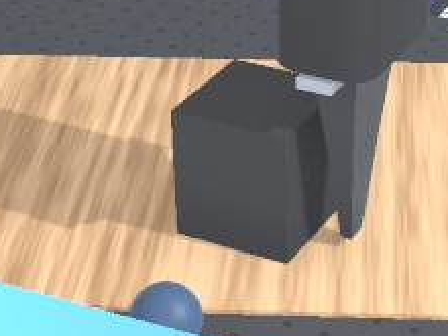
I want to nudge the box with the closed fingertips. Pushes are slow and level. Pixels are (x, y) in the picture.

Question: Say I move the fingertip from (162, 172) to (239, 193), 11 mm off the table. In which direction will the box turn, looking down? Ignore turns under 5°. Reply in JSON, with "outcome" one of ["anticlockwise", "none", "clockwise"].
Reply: {"outcome": "none"}
